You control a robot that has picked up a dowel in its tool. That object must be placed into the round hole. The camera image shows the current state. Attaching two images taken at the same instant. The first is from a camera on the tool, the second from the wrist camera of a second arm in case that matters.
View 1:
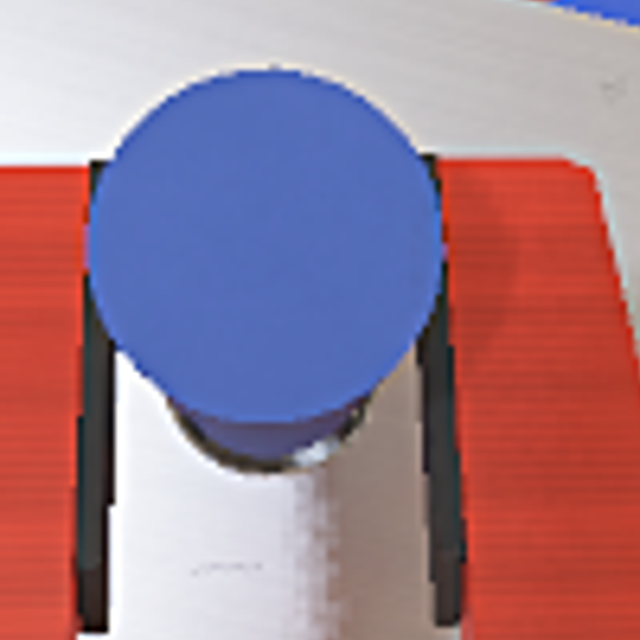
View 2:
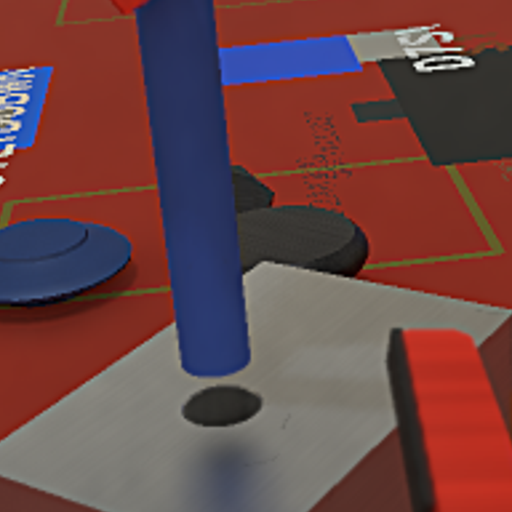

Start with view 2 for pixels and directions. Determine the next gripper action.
It's lined up and straight, so guide it straight in.
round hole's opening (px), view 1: [271, 366]
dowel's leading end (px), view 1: [269, 359]
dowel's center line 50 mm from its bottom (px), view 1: [267, 308]
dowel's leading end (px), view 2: [216, 360]
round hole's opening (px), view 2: [221, 405]
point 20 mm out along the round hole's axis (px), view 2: [209, 297]
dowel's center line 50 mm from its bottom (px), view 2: [180, 62]
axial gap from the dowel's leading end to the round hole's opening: 8.5 mm
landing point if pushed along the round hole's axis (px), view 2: [221, 405]
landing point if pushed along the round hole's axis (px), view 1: [269, 366]
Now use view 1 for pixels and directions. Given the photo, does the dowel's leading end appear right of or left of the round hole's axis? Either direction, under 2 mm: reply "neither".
neither
